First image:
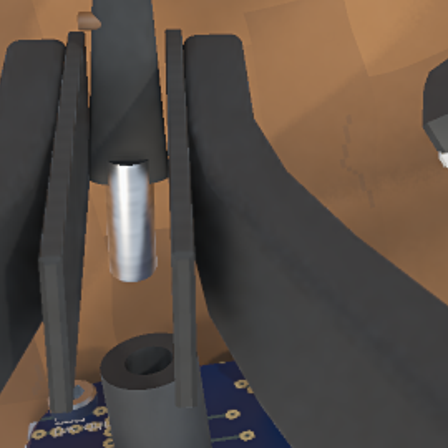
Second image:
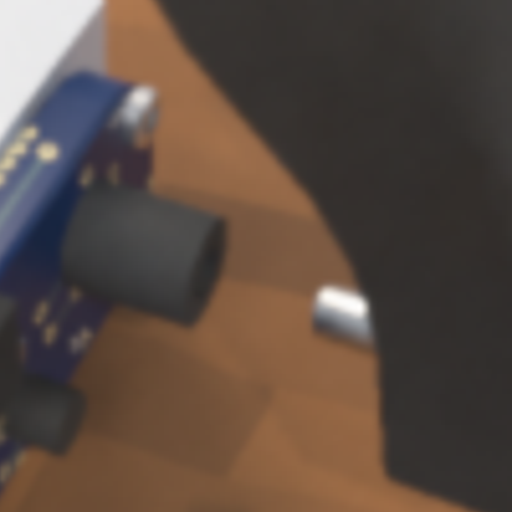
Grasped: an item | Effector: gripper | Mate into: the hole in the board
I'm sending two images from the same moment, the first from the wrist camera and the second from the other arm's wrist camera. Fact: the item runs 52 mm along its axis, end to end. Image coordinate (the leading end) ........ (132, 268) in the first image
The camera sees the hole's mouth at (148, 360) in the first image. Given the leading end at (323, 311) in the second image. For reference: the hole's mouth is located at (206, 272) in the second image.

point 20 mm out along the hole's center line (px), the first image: (121, 200)
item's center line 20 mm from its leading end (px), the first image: (126, 109)
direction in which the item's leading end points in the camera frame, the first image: [0.01, 0.92, 0.40]
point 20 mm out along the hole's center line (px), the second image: (408, 339)
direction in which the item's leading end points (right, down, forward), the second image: [-0.85, -0.21, 0.48]
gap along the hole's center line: 11.8 mm
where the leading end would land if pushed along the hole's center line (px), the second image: (206, 272)
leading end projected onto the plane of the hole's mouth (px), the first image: (148, 360)
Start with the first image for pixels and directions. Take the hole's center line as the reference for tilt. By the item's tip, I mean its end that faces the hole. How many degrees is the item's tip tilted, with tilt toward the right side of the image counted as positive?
-6°
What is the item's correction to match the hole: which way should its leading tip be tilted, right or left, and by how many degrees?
Right, 6 degrees
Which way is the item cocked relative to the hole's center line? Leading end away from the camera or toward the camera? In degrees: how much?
9 deg away
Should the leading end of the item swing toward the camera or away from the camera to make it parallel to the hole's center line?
toward
